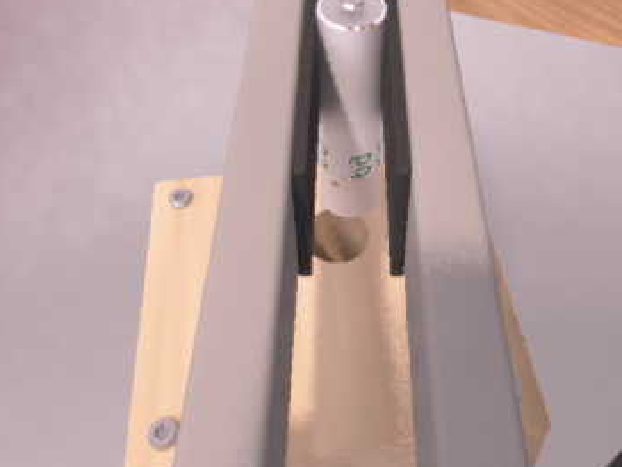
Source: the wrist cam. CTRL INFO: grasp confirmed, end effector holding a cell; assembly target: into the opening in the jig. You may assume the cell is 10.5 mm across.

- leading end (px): [349, 195]
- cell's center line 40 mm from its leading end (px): [351, 27]
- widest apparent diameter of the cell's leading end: 54 px
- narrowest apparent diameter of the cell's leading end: 44 px
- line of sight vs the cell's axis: 38 deg
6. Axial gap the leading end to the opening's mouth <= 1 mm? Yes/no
no
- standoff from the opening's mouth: 10 mm
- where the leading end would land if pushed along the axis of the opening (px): [349, 227]
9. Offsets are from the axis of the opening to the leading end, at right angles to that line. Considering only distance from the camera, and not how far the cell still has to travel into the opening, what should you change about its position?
Move it closer to the camera
